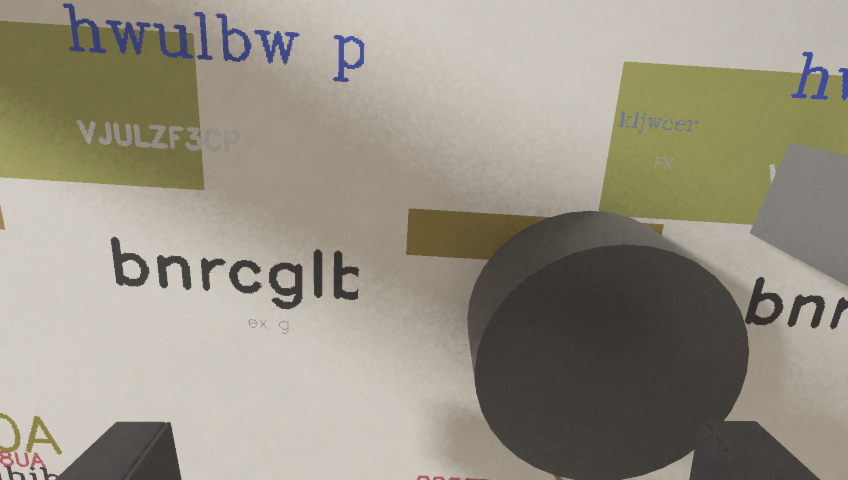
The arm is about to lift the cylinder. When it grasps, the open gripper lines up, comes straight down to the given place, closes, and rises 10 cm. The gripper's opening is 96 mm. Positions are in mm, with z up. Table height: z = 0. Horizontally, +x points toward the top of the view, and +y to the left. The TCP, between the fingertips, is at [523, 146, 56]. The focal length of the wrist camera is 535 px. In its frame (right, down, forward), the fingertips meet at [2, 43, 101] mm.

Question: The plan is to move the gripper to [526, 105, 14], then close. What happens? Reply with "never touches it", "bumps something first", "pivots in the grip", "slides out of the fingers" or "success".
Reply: success

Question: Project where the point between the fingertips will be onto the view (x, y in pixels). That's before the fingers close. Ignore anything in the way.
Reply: [592, 344]

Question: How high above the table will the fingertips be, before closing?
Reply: 14 mm

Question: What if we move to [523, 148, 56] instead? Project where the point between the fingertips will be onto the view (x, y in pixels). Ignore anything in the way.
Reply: [424, 466]
